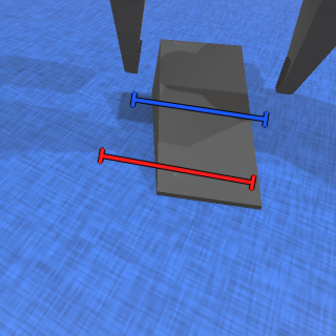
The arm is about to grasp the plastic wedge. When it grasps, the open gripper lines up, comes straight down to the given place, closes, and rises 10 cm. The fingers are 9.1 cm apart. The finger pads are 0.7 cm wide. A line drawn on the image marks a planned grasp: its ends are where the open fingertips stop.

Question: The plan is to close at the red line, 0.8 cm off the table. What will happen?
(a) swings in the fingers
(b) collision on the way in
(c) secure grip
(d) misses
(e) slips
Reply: b
